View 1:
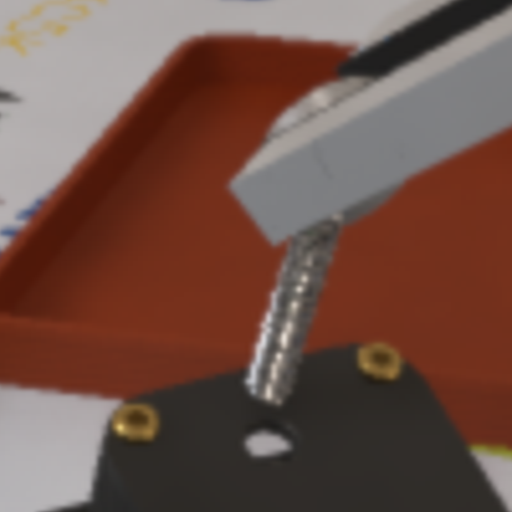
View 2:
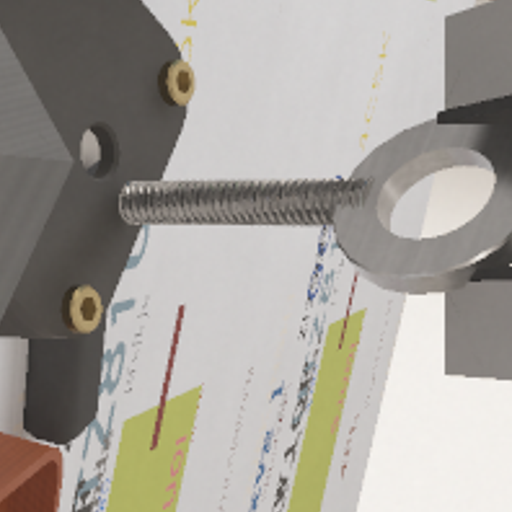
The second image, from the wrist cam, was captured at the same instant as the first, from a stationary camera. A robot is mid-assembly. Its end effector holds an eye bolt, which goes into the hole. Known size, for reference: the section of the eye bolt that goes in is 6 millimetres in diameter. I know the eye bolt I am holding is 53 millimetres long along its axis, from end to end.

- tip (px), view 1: (268, 387)
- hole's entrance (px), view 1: (271, 439)
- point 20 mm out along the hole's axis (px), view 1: (300, 337)
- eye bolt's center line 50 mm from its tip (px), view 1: (355, 104)
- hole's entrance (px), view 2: (100, 151)
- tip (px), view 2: (130, 202)
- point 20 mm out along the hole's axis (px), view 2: (235, 138)
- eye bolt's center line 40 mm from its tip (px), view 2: (426, 201)
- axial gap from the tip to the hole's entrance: 1.2 mm
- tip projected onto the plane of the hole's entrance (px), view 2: (123, 203)
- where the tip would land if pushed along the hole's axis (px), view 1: (267, 393)
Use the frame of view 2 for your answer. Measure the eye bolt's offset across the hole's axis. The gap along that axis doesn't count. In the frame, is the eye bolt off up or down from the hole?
down
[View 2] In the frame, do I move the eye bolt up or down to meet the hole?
up
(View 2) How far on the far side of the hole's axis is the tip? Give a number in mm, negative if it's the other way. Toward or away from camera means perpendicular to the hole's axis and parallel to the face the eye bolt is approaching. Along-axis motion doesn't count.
+4.1
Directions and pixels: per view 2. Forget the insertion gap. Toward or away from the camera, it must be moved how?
Toward the camera
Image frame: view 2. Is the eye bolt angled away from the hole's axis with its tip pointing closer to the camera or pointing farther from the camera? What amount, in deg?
0°
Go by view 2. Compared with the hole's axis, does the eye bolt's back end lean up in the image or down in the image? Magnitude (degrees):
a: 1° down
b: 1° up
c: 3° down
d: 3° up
c
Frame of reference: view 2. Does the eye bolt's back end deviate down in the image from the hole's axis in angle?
yes
